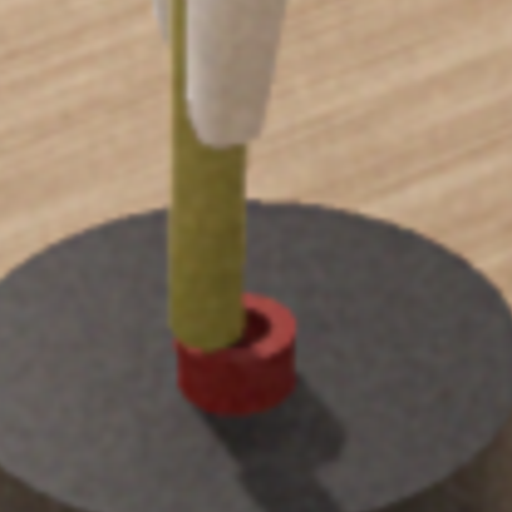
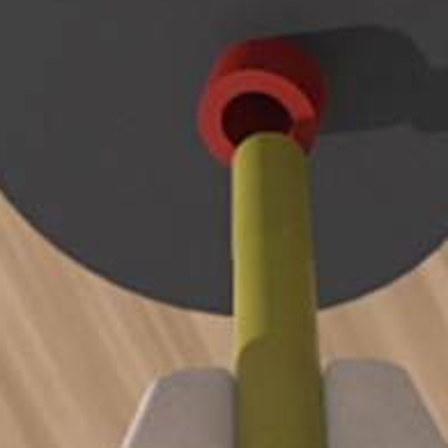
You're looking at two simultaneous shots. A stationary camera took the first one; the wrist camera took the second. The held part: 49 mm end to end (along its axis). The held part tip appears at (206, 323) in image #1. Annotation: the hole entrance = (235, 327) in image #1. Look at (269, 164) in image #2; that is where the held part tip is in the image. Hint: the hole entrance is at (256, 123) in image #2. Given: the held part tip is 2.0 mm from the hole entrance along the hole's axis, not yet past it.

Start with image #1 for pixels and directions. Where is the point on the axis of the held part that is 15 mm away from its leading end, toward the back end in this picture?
(208, 207)
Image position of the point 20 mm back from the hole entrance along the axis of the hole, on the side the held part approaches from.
(228, 147)
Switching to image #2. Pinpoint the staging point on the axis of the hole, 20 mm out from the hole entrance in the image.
(215, 252)
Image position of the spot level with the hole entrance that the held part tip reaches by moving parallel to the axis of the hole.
(272, 152)
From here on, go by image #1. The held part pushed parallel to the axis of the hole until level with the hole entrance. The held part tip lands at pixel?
(207, 340)
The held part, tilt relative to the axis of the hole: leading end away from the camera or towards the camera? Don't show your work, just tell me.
away
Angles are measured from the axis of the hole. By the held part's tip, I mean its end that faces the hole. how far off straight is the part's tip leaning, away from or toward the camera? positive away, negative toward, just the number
+11.1°
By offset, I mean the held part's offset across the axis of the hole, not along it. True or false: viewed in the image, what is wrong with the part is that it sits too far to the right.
False
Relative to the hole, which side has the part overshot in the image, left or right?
Left
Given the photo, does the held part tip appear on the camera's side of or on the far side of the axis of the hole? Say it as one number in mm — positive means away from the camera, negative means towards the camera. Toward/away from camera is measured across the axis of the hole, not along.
-2
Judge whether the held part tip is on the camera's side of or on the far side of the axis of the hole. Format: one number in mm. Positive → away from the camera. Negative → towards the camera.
-2
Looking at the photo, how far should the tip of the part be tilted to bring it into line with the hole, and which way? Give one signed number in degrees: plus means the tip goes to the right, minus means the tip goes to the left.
2.4°
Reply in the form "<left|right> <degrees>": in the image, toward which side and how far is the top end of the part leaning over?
right 2.4
